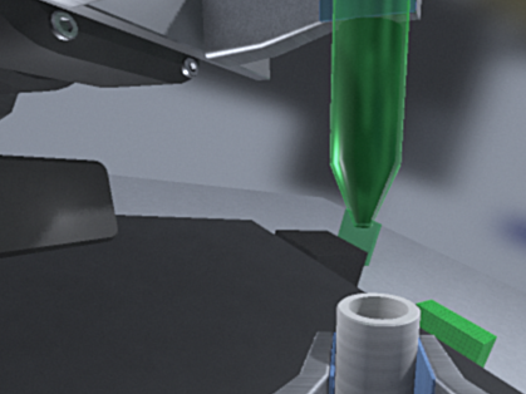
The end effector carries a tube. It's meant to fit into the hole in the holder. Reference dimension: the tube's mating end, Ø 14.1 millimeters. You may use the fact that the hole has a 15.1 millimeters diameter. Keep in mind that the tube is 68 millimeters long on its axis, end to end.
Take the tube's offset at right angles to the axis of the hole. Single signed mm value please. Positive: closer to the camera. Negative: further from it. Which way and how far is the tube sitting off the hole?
12
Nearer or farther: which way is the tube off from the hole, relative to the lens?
Nearer
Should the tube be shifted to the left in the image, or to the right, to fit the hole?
It should be shifted to the right.
